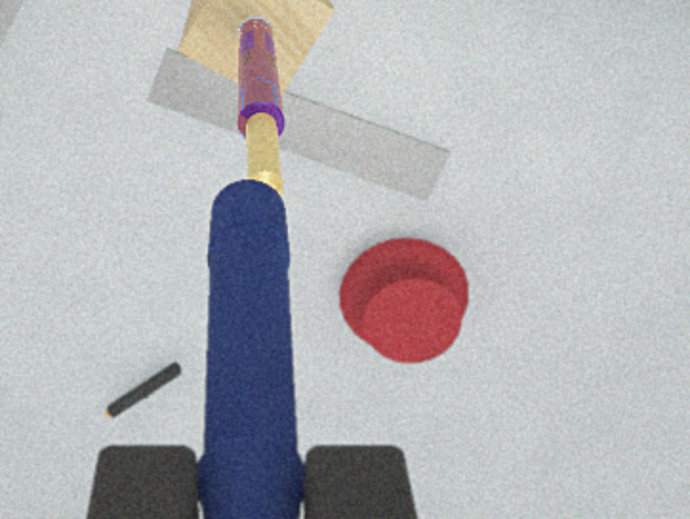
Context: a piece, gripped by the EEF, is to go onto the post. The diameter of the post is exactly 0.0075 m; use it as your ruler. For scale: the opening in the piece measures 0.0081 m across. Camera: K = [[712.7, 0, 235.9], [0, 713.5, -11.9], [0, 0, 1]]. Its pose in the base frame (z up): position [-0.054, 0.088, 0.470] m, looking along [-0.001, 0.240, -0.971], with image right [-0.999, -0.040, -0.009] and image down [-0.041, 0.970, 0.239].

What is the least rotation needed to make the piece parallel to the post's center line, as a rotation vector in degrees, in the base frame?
[0, 0, 0]
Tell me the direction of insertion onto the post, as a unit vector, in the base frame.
[0.00, 0.00, -1.00]
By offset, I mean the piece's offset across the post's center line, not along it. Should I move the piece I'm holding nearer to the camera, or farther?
I should move it farther.
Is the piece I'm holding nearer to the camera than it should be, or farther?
It's nearer than it should be.
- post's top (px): [265, 191]
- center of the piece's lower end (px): [248, 212]
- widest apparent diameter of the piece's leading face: 75 px
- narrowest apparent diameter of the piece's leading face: 67 px
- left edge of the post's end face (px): [254, 192]
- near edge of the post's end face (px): [264, 182]
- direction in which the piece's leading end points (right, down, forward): [0.01, -0.24, 0.97]
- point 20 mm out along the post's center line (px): [268, 250]
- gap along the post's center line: 10.2 mm
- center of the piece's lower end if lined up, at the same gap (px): [266, 219]
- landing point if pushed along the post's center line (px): [247, 184]
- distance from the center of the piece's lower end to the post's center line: 3.8 mm
